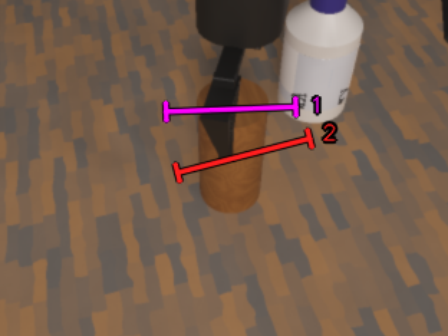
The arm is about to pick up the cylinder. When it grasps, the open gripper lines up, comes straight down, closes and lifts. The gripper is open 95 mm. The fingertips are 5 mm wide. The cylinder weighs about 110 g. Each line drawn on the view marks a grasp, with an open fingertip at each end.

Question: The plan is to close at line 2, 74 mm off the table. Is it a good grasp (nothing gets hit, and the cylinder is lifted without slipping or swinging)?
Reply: No.
